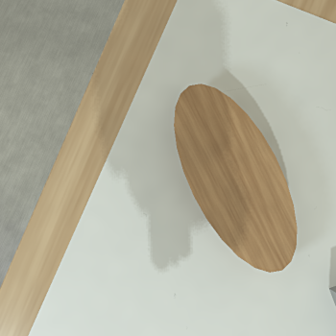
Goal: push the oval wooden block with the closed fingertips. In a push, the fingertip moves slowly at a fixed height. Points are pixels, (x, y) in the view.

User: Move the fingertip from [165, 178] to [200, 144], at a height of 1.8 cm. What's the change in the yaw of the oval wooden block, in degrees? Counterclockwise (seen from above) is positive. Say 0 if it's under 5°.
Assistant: -25
